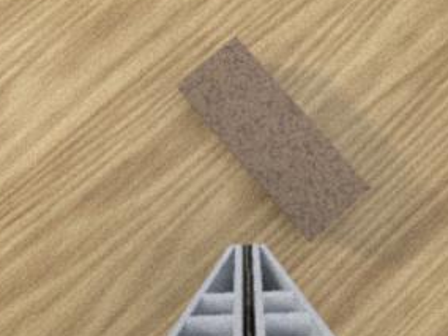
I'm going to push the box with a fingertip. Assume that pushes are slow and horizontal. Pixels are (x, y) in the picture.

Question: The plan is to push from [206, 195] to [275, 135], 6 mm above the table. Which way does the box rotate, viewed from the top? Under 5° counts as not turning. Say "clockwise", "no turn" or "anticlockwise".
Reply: no turn
